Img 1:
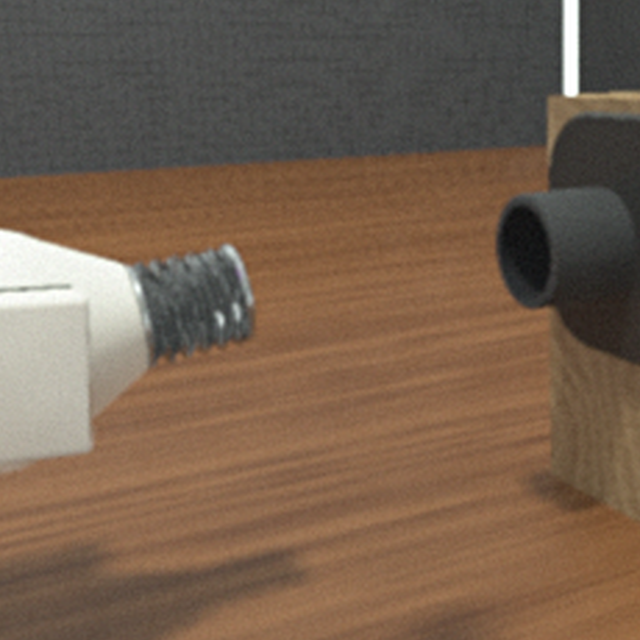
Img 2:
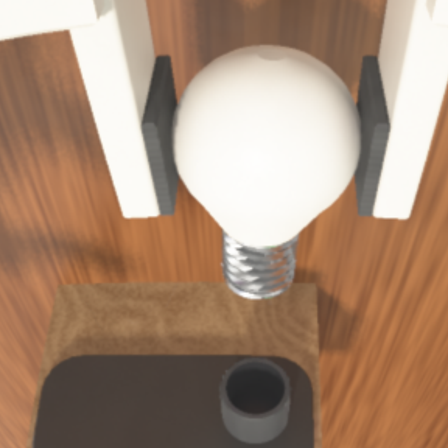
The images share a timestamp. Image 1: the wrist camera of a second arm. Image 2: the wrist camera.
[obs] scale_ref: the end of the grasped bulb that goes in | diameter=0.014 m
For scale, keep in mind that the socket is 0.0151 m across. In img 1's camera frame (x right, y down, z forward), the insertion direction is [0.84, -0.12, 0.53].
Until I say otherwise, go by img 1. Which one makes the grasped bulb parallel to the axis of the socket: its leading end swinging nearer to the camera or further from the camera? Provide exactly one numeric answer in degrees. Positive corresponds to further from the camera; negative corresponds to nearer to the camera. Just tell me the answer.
3.3
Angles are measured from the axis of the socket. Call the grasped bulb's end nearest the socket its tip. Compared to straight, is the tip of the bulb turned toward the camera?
Yes
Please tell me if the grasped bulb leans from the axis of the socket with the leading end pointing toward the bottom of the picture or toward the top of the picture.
up
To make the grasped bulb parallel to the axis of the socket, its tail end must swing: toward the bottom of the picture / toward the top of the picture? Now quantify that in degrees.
5.6° up
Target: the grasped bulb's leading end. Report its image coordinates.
(240, 293)
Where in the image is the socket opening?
(524, 252)
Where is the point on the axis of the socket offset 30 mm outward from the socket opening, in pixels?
(345, 274)
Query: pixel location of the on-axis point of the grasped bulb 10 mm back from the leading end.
(164, 310)
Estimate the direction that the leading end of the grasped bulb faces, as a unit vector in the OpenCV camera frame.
[0.85, -0.22, 0.48]
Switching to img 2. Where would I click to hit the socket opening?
(255, 387)
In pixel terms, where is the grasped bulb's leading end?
(257, 274)
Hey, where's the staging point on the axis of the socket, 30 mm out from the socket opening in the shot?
(255, 321)
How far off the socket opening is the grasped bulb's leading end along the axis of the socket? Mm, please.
45 mm
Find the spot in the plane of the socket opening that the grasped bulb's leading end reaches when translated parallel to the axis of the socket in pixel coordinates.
(257, 384)
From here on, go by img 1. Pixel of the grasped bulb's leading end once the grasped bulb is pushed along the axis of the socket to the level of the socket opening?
(523, 257)
